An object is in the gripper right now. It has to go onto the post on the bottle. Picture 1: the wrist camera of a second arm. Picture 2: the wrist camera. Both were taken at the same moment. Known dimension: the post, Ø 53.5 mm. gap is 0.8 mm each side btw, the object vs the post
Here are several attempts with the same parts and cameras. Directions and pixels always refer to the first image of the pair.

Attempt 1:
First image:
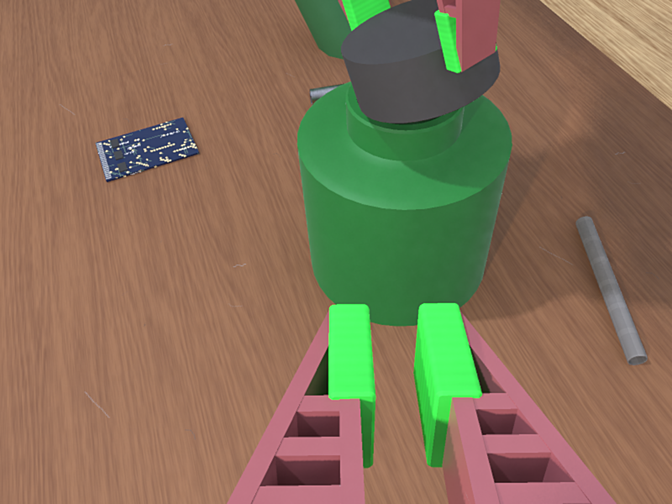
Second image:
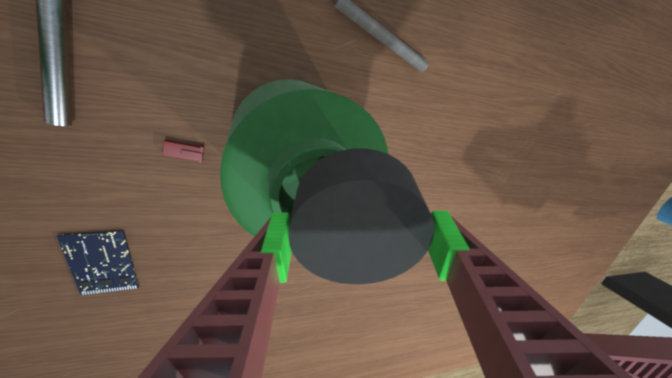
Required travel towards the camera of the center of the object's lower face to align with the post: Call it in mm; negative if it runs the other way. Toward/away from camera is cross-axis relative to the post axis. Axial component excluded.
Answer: -11
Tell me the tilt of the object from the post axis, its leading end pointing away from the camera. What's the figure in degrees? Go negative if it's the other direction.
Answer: -8
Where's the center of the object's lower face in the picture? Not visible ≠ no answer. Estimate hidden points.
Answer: (427, 84)
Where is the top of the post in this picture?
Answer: (405, 94)

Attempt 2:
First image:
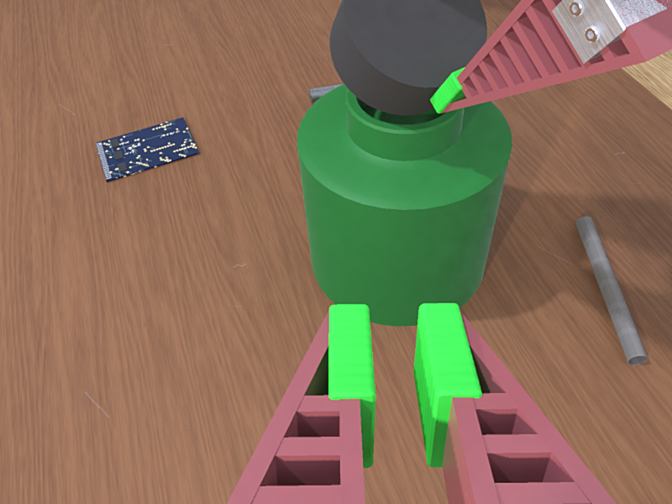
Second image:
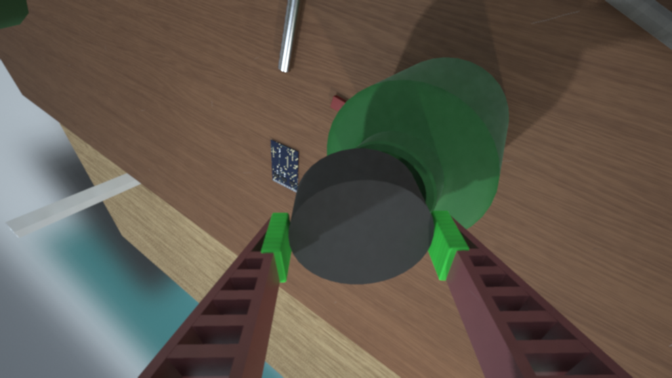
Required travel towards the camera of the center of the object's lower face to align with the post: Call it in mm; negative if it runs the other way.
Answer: 6
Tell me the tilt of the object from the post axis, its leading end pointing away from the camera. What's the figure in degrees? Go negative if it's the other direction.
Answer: 27
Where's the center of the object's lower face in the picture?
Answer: (396, 51)
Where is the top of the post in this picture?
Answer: (405, 94)

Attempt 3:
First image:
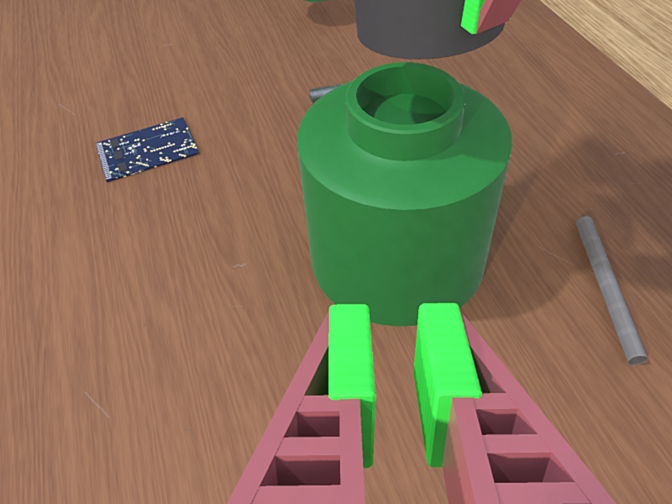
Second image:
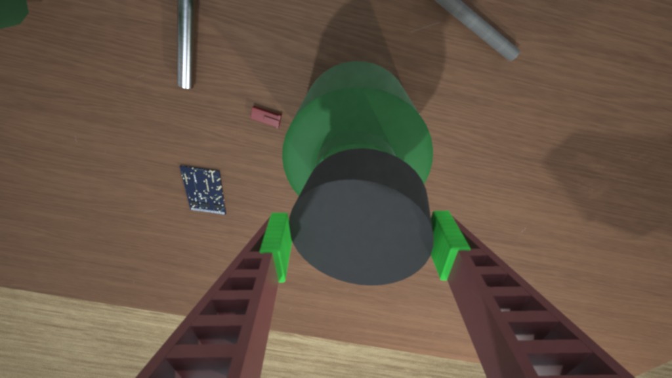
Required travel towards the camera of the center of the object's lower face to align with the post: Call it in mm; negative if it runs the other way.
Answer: 3
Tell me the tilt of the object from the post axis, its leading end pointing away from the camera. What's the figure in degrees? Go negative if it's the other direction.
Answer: -6
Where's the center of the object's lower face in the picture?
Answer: (429, 26)
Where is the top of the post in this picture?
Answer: (405, 94)

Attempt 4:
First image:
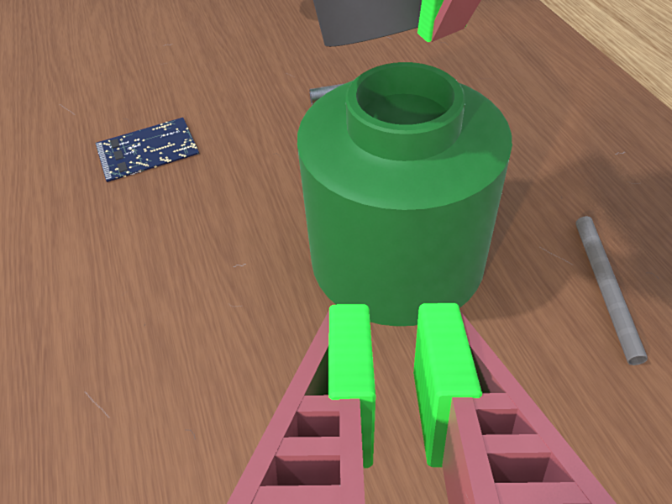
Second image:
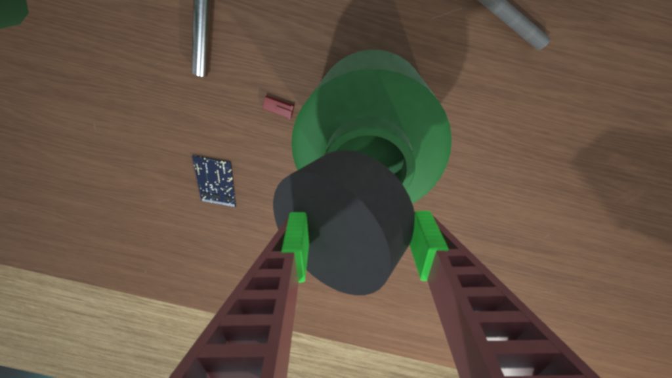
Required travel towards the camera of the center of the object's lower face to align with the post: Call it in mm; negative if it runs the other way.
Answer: 2
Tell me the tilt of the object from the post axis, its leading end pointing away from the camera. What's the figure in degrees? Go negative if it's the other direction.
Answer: -24
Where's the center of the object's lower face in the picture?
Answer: (394, 26)
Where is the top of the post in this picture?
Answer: (405, 94)
